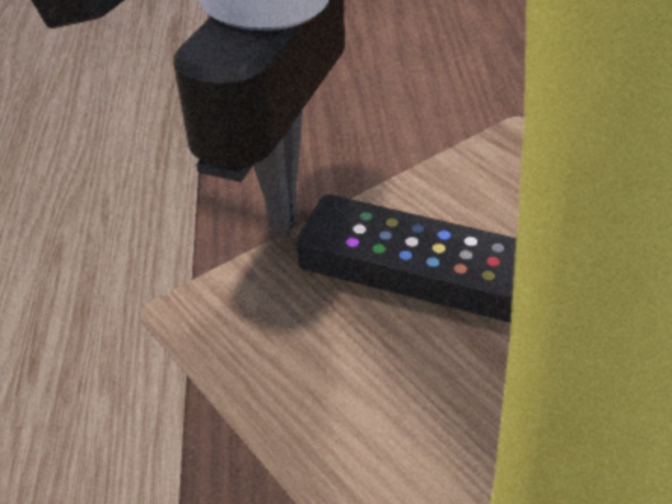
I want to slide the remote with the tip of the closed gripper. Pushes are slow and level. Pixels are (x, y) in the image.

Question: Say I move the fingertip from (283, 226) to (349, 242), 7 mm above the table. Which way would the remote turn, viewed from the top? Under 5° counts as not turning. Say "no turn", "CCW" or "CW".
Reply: no turn
